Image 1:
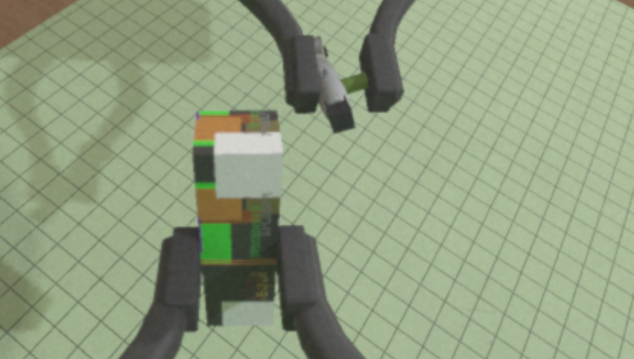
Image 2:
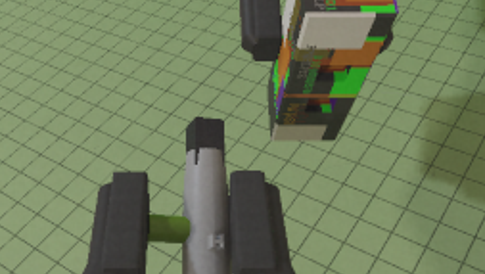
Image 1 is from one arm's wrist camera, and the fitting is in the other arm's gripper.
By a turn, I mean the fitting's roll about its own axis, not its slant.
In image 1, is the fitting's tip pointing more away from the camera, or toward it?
toward
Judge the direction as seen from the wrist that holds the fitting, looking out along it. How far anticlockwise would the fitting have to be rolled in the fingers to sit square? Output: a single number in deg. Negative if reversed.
17.3
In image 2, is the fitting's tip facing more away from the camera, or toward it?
away
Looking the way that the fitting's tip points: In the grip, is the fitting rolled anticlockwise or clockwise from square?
clockwise
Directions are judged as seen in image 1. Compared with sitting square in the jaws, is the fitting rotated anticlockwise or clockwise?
anticlockwise
